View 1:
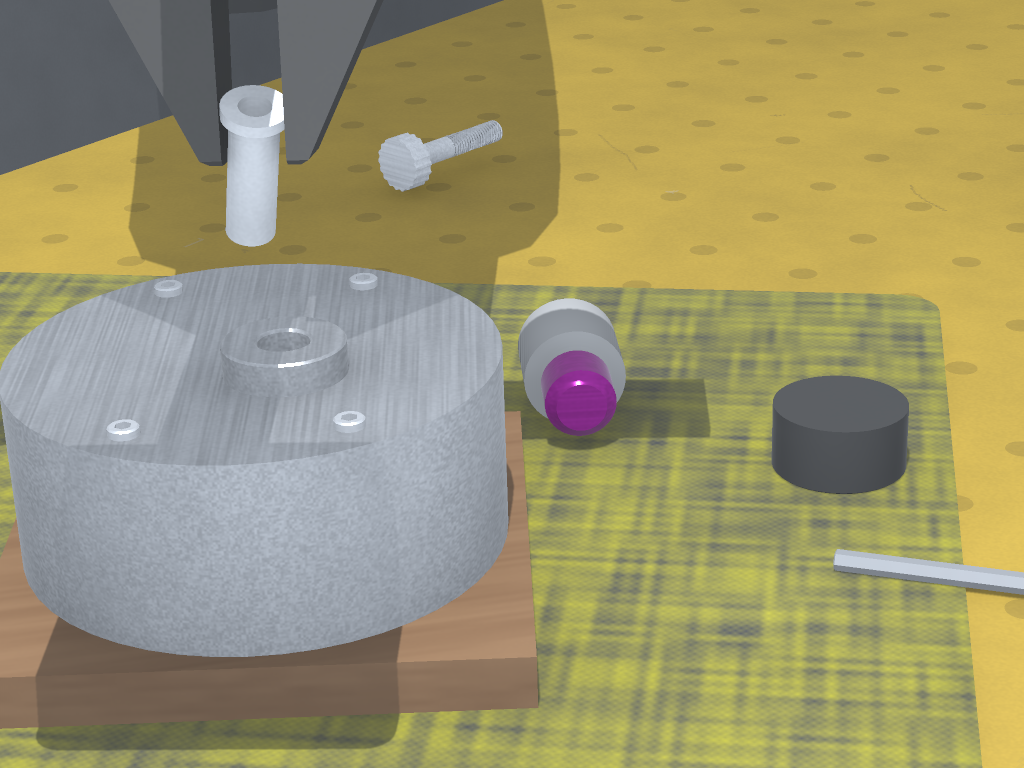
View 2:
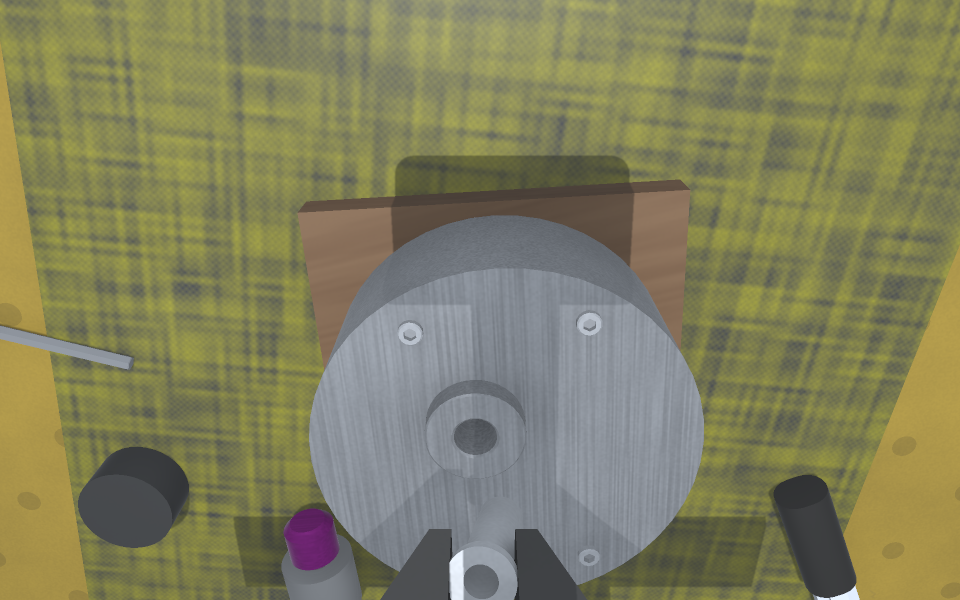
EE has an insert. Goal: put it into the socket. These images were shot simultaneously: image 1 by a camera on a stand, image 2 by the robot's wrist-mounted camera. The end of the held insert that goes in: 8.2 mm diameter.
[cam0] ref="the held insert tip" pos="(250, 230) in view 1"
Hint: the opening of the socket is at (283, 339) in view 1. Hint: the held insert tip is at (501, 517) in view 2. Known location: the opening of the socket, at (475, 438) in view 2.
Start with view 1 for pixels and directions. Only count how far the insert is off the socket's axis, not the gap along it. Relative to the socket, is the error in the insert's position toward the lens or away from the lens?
Away from the lens
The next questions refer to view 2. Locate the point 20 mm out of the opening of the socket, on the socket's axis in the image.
(474, 503)
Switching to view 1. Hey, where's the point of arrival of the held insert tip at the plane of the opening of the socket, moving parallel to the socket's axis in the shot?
(258, 327)
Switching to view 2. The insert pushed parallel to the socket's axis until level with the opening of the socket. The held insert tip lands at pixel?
(499, 460)
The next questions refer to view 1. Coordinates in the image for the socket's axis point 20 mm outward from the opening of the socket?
(274, 226)
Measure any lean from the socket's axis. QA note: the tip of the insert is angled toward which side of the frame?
Left
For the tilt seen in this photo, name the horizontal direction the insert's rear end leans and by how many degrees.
Right, 5°
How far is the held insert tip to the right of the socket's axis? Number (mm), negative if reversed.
-4
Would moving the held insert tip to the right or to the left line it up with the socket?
right
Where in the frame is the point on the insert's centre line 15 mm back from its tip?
(253, 158)
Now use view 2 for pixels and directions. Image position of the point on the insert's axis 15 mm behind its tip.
(490, 552)
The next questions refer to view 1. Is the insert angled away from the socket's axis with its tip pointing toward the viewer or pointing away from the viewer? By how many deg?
20 degrees away
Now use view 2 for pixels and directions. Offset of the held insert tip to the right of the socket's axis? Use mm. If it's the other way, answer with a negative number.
5
